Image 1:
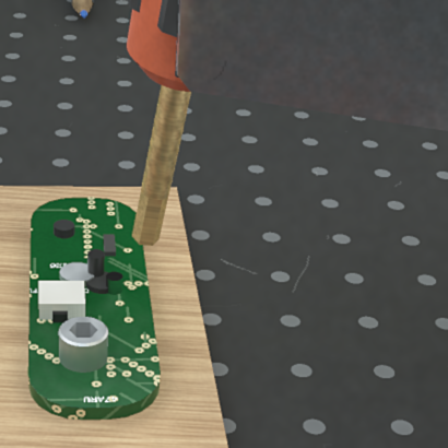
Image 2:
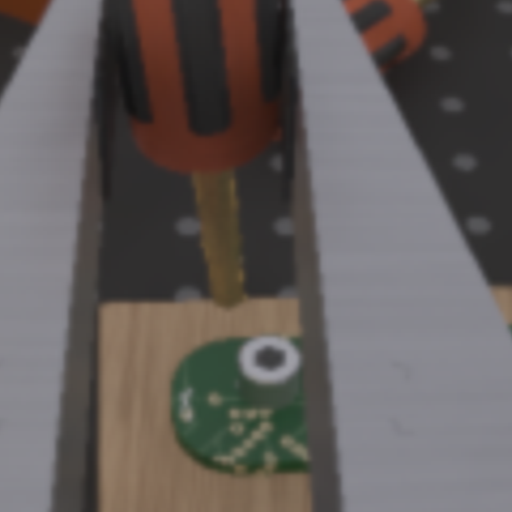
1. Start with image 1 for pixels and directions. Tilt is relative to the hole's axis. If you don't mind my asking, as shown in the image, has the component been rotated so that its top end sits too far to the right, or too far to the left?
Its top end sits 7° too far to the right.
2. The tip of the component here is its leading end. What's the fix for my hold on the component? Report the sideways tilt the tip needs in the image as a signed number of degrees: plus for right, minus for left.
7°
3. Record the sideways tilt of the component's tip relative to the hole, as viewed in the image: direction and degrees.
Left, 7°
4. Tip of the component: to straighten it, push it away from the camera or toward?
Toward
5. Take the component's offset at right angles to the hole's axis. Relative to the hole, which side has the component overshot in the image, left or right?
Right
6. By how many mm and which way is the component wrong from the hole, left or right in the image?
10.9 mm right
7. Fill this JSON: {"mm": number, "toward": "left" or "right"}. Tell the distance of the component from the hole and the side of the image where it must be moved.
{"mm": 10.9, "toward": "left"}
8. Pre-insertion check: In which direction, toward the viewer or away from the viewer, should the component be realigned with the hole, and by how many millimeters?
Away from the viewer, 6.6 mm
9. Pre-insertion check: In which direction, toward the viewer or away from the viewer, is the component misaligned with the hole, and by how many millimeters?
Toward the viewer, 6.6 mm
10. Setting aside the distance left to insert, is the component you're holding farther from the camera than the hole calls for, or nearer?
Nearer
